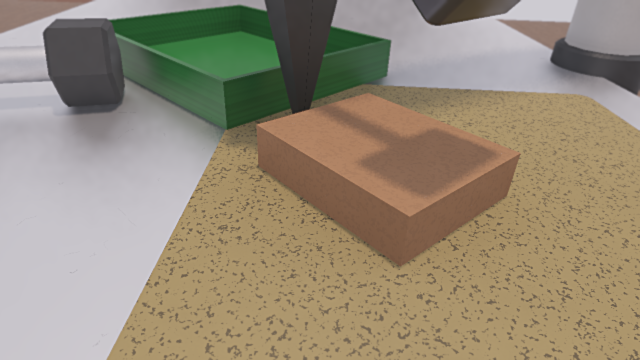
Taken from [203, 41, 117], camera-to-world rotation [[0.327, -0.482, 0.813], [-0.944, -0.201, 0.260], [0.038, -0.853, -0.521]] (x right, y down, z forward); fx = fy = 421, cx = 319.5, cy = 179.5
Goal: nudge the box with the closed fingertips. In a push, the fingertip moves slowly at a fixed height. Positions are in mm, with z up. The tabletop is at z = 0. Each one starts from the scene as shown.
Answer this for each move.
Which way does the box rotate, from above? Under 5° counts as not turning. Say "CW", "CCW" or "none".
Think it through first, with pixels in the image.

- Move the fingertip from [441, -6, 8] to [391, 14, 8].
Center of mass: [380, 159]
Path: [527, 159] to [489, 197]
Looking along the push, its line passes 54 mm left of the center of mass.
Pushing on the left turns it clockwise.
Answer: CW

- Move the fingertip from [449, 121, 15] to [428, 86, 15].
Center of mass: [380, 159]
Path: [320, 107] to [364, 128]
Looking along the push, its line passes 18 mm left of the center of mass.
Pushing on the left turns it clockwise.
Answer: CW

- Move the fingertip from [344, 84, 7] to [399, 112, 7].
Center of mass: [380, 159]
Path: [321, 219] to [307, 153]
Looking along the push, its line passes 37 mm left of the center of mass.
Pushing on the left turns it clockwise.
Answer: CW

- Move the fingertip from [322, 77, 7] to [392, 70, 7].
Center of mass: [380, 159]
Path: [319, 256] to [377, 174]
Looking along the push, its line passes 1 mm right of the center of mass.
That leaves almost no lever to turn it.
Answer: none

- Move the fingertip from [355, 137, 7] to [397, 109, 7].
Center of mass: [380, 159]
Path: [225, 182] to [310, 156]
Looking along the push, its line passes 31 mm left of the center of mass.
Pushing on the left turns it clockwise.
Answer: CW
